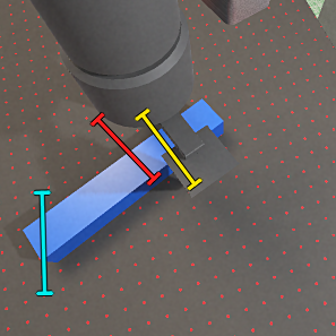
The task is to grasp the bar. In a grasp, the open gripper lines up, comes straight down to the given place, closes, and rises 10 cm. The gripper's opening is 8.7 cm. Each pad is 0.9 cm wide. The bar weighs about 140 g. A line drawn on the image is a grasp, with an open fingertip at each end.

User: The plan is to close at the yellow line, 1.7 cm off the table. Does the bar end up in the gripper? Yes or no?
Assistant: Yes
